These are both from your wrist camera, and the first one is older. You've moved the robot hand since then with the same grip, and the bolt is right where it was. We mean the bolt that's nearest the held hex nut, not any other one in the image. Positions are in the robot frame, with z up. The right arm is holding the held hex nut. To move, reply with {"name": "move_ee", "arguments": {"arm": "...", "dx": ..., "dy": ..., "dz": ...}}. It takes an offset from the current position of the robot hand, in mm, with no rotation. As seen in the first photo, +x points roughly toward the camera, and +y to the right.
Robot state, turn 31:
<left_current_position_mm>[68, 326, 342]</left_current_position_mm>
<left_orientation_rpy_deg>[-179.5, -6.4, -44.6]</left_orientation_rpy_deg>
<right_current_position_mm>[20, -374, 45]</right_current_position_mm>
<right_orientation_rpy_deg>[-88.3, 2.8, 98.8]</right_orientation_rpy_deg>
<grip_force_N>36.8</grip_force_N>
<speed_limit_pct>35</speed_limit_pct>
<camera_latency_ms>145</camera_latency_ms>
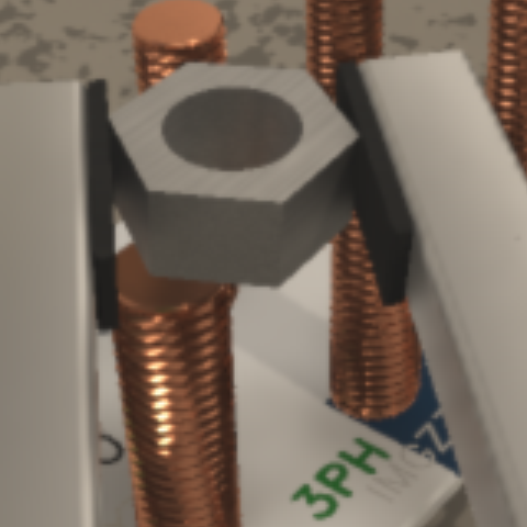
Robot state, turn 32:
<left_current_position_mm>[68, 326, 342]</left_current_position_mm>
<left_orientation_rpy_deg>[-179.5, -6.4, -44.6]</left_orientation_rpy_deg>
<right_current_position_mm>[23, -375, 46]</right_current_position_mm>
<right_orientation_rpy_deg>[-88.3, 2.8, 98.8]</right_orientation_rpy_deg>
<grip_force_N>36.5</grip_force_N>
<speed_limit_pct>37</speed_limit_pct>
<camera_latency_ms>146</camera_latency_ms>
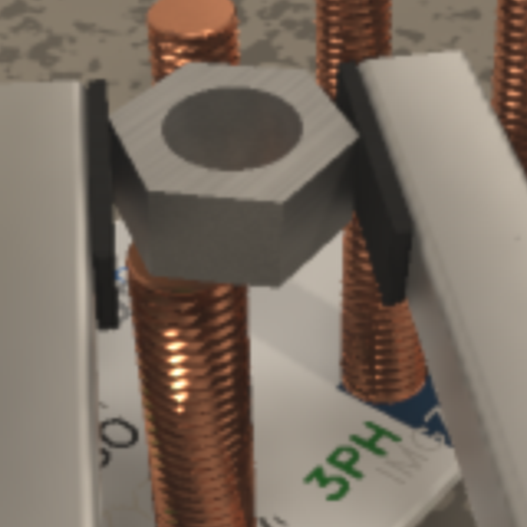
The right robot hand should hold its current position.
{"name": "move_ee", "arguments": {"arm": "right", "dx": 0, "dy": 0, "dz": 0}}
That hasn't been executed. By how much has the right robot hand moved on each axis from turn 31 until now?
[3, -1, 1]
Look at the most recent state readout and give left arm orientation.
[-179.5, -6.4, -44.6]
